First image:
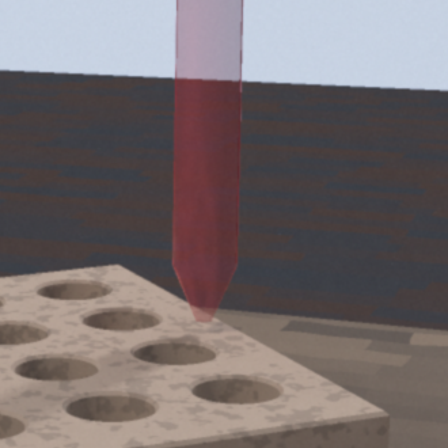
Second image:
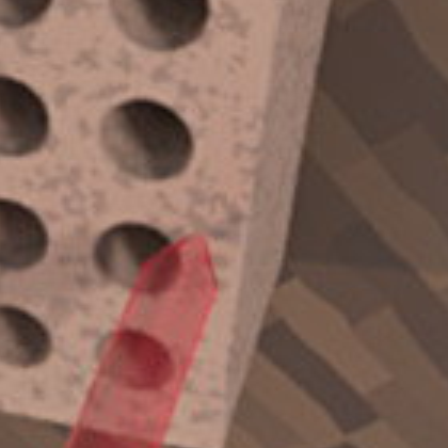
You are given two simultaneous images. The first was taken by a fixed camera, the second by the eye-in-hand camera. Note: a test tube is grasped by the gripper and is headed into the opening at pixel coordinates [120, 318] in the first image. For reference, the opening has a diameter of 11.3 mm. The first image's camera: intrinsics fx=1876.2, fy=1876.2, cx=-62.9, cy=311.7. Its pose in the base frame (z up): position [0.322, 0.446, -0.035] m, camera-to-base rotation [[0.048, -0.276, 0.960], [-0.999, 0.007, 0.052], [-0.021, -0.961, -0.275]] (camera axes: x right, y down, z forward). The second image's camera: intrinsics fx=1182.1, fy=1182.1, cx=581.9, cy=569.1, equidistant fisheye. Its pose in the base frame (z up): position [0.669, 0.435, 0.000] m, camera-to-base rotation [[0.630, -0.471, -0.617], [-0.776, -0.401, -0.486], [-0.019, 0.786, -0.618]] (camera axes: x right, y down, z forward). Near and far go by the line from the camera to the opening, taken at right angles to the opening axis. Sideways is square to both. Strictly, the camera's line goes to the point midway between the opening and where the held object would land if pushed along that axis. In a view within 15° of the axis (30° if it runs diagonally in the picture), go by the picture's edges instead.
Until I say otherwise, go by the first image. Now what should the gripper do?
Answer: Move the test tube 12 mm left and 6 mm away from the camera. Then slide it straight in.
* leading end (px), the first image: (203, 320)
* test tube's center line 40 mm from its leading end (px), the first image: (209, 36)
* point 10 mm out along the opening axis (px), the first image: (121, 252)
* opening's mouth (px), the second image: (144, 143)
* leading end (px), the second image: (197, 239)
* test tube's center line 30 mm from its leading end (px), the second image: (125, 417)
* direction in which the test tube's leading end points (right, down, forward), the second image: [0.02, -0.79, 0.62]
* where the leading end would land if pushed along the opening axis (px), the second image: (201, 230)
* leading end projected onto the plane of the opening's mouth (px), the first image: (203, 332)

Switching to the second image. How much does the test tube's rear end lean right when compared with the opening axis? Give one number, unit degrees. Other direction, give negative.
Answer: 0
